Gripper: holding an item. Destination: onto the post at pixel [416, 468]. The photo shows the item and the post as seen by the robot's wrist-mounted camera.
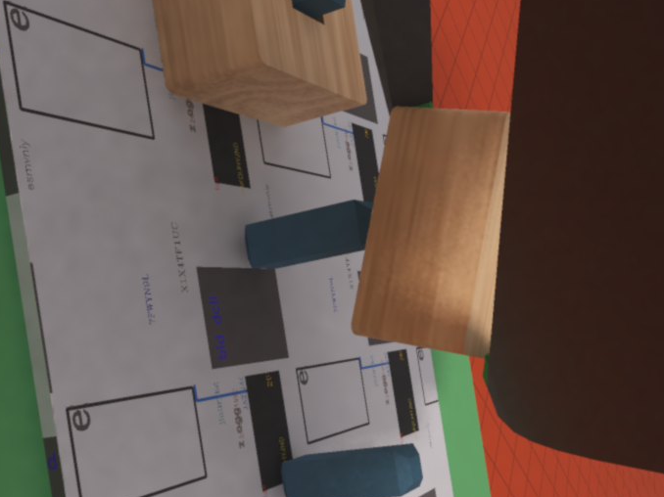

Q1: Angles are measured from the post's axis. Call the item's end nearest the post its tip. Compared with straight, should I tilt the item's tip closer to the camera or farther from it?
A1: Closer to the camera.
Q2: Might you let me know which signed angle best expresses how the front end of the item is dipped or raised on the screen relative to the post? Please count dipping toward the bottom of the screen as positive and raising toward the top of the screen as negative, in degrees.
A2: -17°
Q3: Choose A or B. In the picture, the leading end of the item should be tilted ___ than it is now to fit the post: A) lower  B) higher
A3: A
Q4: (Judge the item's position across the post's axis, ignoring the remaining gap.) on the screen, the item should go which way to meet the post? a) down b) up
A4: a
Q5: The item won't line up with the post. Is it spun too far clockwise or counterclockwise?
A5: It's spun 9° too far clockwise.
